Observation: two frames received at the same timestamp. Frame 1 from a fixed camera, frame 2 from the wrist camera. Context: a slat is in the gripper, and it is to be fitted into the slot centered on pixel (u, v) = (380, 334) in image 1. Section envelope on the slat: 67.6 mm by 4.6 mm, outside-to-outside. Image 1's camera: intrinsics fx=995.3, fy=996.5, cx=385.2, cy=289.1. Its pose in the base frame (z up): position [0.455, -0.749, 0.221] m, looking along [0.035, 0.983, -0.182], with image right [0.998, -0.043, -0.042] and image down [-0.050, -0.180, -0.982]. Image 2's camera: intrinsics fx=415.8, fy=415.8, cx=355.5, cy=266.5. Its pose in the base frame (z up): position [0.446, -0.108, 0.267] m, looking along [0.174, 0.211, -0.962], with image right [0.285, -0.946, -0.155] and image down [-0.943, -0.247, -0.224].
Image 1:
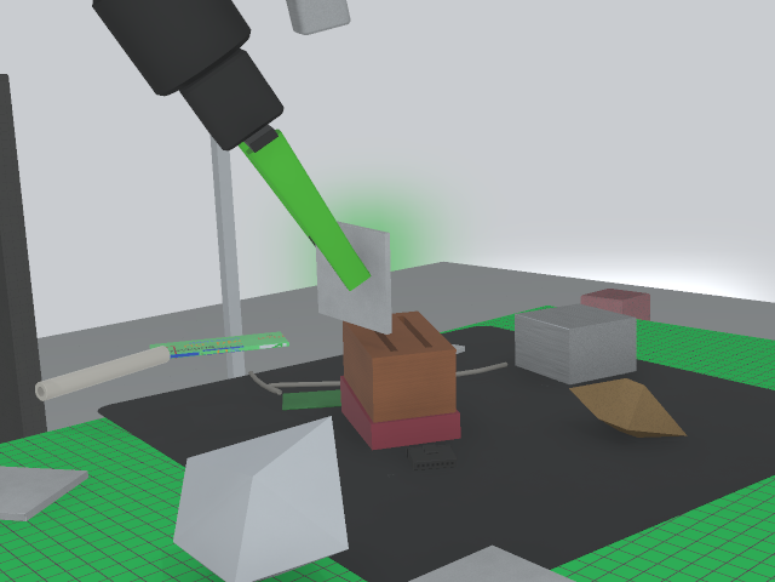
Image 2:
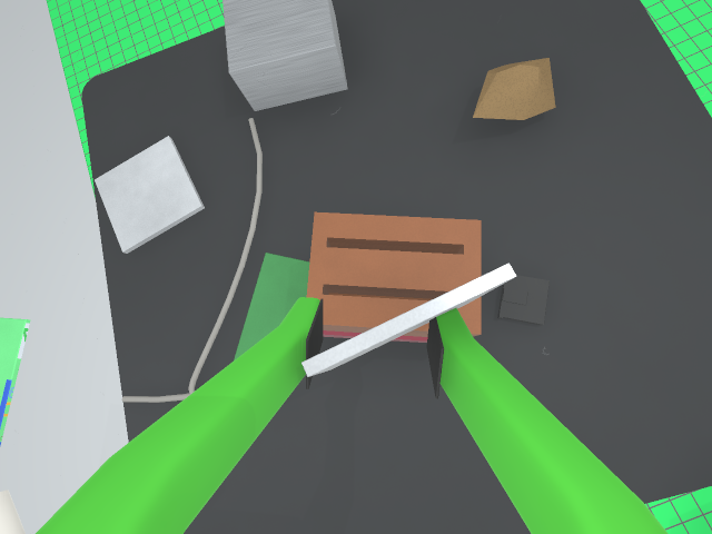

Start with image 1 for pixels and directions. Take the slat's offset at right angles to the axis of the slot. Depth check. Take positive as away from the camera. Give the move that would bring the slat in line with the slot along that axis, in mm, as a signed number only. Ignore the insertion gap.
+7.3
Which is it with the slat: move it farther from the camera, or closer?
Move it farther from the camera, 7.3 mm.
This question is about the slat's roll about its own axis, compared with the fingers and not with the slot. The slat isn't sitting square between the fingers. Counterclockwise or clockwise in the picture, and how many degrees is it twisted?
Counterclockwise, 29°
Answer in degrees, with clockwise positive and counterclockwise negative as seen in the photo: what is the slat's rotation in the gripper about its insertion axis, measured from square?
-29°
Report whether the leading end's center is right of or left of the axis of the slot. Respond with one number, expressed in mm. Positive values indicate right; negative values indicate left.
-17.9
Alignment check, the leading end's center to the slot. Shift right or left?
Right
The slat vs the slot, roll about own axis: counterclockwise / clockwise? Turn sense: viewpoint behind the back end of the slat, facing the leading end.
Counterclockwise
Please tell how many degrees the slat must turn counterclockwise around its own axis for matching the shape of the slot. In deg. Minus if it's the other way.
-29
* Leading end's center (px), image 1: (354, 322)
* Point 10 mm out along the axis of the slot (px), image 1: (380, 320)
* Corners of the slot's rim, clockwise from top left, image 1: (364, 319), (371, 319), (398, 350), (390, 351)
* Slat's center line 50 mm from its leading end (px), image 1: (351, 250)
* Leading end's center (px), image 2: (397, 331)
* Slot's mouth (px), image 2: (392, 293)
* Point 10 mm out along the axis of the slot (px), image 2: (393, 289)
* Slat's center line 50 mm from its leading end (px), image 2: (405, 323)
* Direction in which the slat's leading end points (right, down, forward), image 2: [0.04, 0.21, 0.98]
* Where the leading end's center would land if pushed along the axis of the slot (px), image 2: (396, 333)
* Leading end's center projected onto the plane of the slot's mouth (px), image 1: (354, 338)
